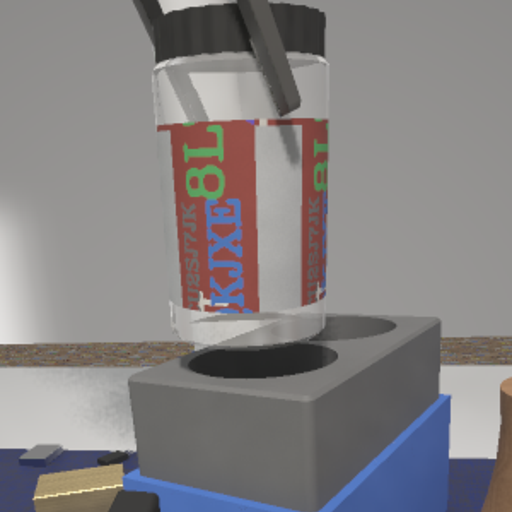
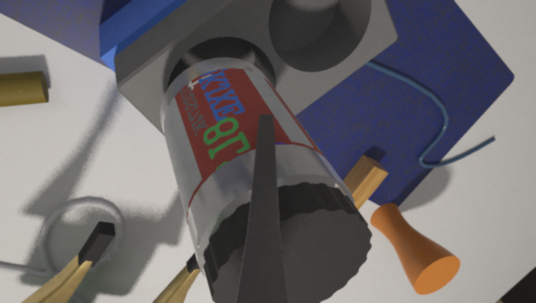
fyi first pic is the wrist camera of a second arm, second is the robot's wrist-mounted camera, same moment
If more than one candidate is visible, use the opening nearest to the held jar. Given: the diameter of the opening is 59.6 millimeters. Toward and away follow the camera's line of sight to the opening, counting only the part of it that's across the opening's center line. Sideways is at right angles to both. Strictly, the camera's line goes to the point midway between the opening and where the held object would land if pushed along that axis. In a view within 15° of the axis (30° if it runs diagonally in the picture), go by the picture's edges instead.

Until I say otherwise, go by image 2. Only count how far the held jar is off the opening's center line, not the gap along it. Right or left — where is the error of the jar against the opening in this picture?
Left
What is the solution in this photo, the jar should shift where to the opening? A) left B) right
B
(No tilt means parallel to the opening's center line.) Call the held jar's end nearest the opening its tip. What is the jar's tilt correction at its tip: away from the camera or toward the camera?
The tip needs 5° away from the camera.
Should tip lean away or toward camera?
away
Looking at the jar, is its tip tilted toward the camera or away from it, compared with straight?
toward
